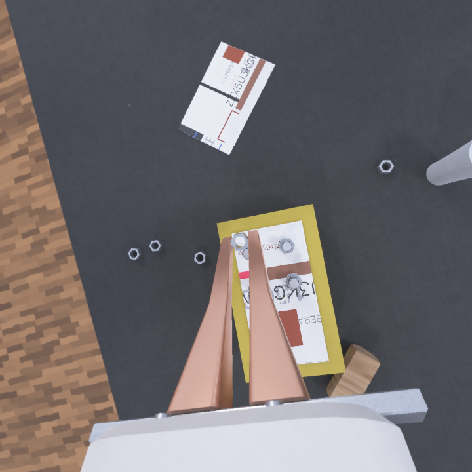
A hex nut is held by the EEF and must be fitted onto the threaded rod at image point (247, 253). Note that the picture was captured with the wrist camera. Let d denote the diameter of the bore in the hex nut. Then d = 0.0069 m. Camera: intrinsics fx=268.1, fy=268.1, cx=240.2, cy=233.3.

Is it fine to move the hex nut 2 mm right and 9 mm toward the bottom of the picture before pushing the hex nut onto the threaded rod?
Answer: No. Tilt the hex nut's back end 10 degrees toward the top of the picture, pivoting on its leading end. Then make that move, and push it straight on.

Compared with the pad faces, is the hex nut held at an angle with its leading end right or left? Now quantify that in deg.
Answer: Unclear from this view: somewhere between 3 degrees left and 26 degrees right. A closer look or another angle would help.
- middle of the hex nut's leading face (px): (241,240)
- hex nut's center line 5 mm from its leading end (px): (239,242)
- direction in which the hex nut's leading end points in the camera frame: [0.18, -0.17, 0.97]
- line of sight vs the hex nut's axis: 15 degrees

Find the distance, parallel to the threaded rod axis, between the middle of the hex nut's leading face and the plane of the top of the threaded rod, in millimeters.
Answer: Unclear from nearly end-on: probably 9 to 27 mm. A side view would settle it.
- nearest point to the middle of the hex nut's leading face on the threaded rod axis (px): (244,255)
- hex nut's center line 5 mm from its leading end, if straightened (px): (239,240)
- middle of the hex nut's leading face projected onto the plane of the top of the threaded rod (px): (244,240)
